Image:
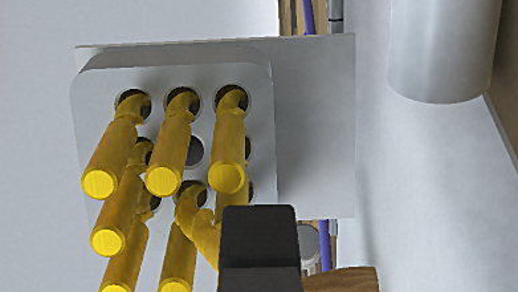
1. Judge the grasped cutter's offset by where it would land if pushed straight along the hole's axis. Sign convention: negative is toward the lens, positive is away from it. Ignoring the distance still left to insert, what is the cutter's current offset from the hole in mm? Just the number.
-2
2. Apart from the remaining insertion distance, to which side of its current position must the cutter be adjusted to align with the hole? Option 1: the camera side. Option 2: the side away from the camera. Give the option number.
2
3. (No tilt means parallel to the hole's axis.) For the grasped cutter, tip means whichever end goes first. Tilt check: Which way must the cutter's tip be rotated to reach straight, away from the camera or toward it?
The tip must be rotated 16° toward the camera.
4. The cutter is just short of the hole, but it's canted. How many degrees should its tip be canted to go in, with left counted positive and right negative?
-10°
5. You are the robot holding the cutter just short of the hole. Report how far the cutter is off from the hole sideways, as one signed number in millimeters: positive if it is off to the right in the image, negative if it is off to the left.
+3 mm
